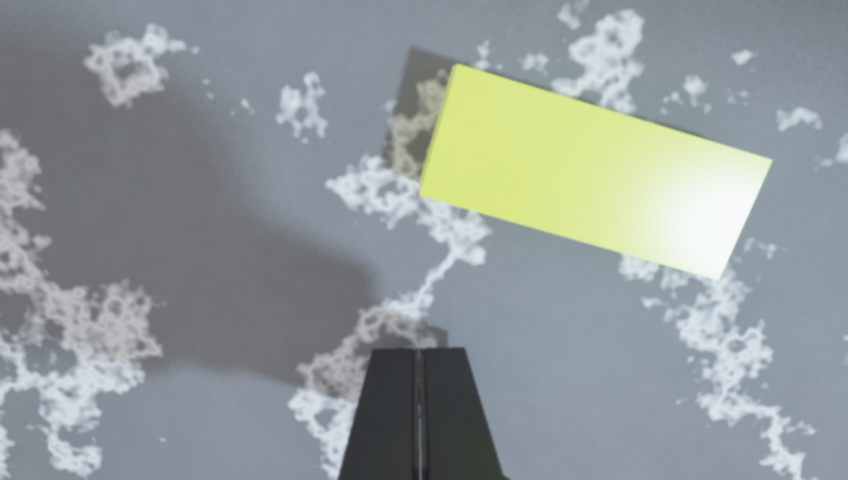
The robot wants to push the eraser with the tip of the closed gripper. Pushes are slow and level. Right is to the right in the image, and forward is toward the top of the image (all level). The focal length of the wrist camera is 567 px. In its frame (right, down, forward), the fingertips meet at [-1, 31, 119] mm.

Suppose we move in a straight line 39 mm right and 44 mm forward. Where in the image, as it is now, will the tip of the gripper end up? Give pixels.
[623, 177]

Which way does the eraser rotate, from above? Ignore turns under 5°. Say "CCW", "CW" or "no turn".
CCW
